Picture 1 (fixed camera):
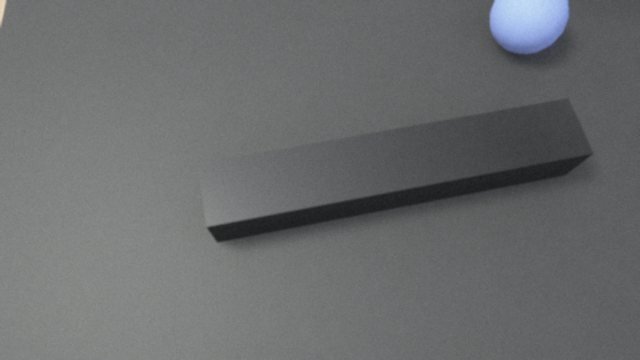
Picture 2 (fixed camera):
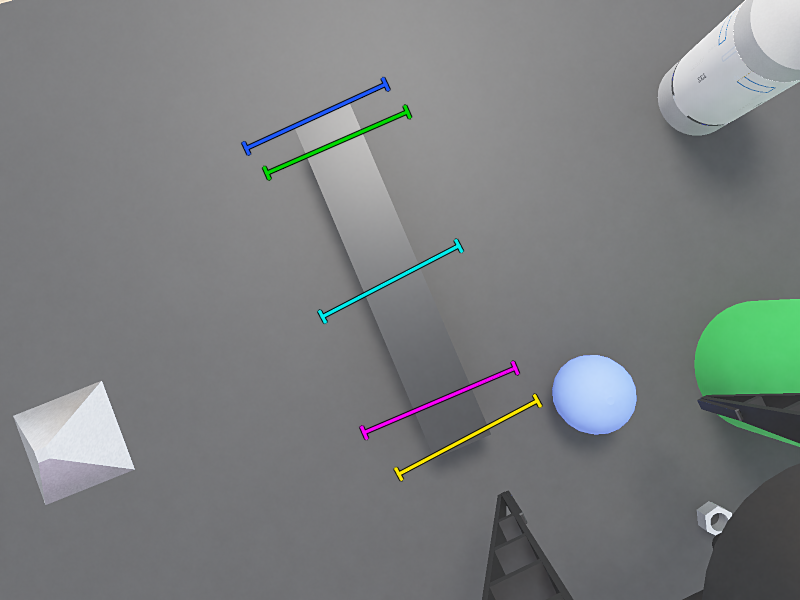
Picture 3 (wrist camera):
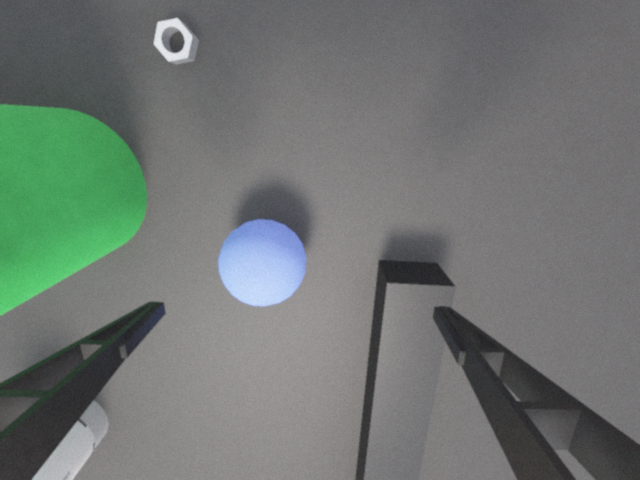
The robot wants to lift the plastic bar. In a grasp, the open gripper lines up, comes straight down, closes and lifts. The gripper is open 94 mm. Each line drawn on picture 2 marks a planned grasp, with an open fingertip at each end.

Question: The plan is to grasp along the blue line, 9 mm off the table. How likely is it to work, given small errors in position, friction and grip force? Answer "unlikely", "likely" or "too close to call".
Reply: unlikely
